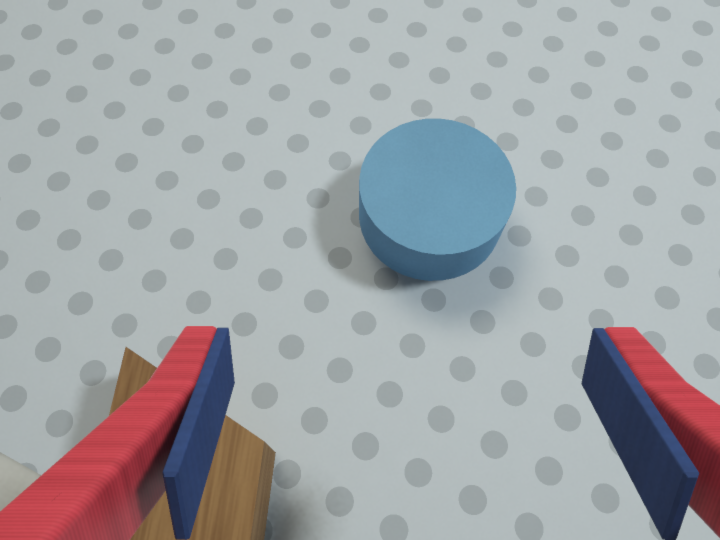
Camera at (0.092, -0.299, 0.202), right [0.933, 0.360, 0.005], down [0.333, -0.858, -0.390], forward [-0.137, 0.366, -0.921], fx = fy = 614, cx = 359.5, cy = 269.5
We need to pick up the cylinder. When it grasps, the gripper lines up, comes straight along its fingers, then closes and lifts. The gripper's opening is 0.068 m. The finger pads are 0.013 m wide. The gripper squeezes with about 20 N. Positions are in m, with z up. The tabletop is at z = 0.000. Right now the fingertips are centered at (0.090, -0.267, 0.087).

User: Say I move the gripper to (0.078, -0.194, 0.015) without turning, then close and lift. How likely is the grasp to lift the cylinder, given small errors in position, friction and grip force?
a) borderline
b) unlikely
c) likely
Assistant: c

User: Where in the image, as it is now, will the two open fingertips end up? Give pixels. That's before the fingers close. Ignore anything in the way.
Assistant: (333, 207) and (529, 208)
